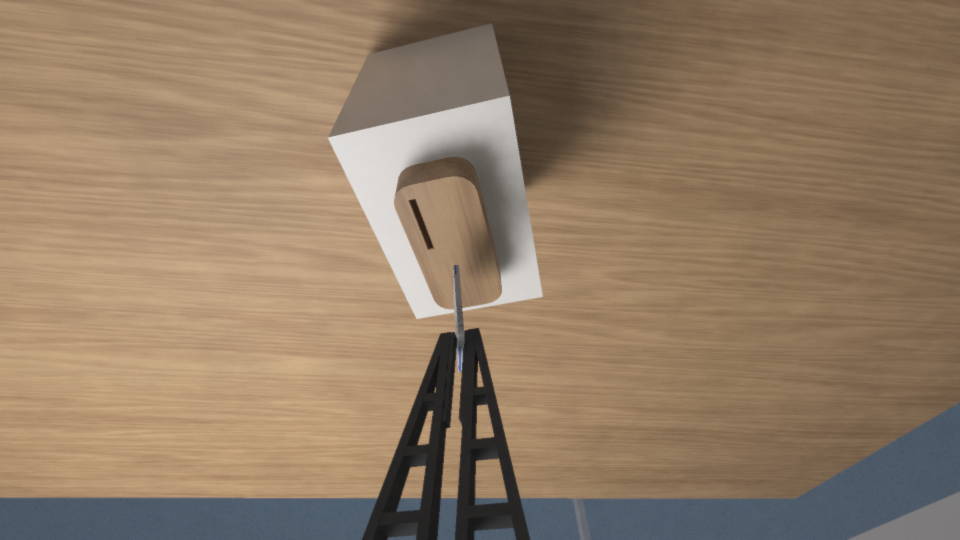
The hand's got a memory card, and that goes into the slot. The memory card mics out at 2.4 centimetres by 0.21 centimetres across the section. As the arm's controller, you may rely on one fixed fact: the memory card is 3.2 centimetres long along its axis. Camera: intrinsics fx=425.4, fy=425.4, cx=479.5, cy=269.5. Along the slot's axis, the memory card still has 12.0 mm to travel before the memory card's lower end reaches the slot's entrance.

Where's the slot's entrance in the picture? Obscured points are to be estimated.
(422, 225)
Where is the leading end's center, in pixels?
(456, 285)
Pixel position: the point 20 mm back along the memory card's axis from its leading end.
(459, 326)
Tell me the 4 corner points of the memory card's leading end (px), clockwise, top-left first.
(453, 264), (458, 264), (458, 304), (453, 304)
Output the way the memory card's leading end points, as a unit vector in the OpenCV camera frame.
[-0.09, -0.72, 0.69]
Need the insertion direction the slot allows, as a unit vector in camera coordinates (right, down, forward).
[-0.04, -0.68, 0.73]
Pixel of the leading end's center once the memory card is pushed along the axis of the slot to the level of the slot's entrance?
(456, 265)
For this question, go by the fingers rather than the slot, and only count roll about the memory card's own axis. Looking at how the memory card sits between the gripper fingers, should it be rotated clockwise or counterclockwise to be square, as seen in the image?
Counterclockwise
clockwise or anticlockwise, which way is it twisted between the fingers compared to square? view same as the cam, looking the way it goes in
clockwise
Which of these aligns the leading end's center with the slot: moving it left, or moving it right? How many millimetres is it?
14.3 mm left
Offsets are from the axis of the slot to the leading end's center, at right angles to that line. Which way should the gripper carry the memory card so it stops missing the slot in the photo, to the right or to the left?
It should carry it to the left.
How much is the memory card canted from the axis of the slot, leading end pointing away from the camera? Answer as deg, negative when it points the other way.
-3
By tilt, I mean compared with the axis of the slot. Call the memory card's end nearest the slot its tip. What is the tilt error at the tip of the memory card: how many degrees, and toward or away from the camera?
3° toward the camera
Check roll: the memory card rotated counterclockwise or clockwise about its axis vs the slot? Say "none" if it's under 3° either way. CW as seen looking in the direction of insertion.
Clockwise
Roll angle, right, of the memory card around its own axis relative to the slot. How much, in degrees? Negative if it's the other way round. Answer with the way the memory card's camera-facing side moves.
14
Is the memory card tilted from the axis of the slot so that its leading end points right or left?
Left
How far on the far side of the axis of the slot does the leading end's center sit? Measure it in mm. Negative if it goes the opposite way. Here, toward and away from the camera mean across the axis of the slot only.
20.1
